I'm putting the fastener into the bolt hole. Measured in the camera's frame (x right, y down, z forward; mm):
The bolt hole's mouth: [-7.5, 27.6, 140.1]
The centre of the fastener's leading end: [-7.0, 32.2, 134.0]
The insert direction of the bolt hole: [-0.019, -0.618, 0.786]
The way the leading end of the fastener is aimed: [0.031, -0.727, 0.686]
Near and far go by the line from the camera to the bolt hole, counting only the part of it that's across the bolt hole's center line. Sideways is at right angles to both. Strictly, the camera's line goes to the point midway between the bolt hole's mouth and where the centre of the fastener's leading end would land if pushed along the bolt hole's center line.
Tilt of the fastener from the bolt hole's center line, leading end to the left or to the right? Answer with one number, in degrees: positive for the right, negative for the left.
2.4

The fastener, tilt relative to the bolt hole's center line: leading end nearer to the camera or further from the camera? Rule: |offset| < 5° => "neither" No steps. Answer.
nearer

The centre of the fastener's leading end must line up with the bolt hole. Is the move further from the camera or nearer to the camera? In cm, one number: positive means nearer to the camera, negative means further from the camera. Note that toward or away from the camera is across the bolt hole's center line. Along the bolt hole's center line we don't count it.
-0.02
